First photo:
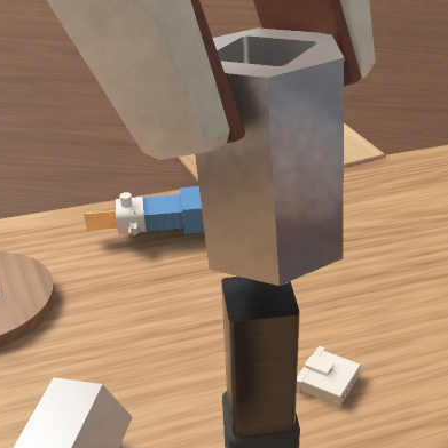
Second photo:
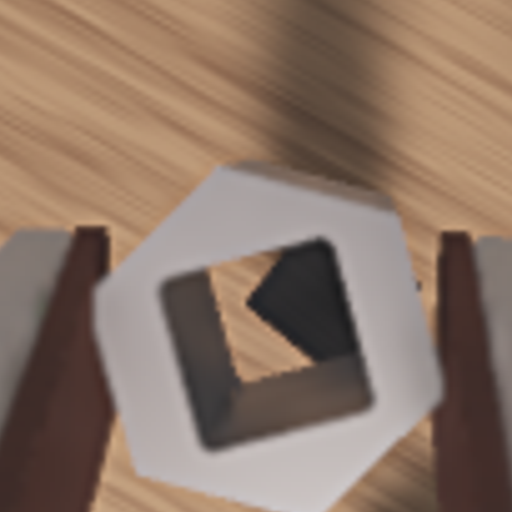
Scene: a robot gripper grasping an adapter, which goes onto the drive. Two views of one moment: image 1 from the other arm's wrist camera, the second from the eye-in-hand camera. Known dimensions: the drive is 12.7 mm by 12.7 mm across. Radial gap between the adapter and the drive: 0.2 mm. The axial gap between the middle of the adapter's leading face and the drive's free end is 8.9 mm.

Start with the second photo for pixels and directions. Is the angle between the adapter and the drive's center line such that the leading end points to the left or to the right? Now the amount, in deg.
Right, 1 degree

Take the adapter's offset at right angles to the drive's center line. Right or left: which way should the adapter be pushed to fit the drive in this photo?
It should be pushed to the right.

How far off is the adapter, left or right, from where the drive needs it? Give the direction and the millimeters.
4.1 mm left

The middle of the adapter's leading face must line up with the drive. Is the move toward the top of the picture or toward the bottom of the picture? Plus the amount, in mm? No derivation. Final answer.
Up, 0.2 mm

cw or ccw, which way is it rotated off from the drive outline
cw

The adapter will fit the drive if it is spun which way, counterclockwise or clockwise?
counterclockwise

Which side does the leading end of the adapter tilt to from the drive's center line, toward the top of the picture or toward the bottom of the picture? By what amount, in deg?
Up, 6 degrees

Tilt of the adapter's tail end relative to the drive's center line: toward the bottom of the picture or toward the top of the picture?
Down

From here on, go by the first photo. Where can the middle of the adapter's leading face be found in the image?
(273, 245)

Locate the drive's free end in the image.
(259, 295)

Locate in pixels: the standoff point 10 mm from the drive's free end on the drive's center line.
(259, 251)

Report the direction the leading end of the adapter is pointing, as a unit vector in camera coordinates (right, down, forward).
[0.04, 0.82, 0.56]

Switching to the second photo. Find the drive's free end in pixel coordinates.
(333, 294)

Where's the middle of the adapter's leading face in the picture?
(289, 297)

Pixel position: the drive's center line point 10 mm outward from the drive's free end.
(333, 295)

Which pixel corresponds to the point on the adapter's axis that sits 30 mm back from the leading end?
(270, 338)

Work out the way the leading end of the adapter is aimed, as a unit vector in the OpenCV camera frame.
[0.00, -0.09, 1.00]

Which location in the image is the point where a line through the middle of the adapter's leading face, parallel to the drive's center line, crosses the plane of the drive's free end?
(291, 297)

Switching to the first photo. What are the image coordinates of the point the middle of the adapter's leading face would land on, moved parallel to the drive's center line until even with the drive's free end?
(273, 284)

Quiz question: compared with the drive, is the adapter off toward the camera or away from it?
Away from it

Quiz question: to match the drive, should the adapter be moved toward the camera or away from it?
Toward it
